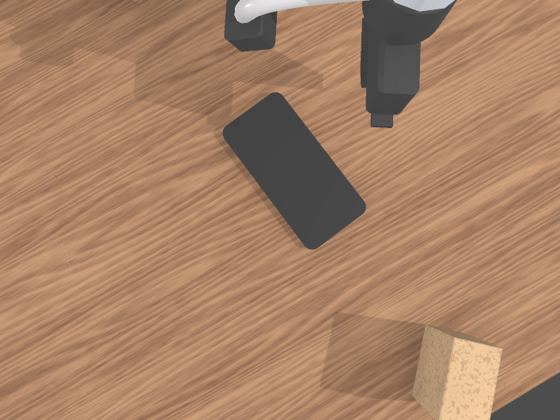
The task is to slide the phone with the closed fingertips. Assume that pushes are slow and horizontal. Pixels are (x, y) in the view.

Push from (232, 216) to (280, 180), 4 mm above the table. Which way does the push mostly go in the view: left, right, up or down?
right

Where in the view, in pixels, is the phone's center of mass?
(293, 170)

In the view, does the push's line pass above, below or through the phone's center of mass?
Through it

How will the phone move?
It slides along with almost no turn.
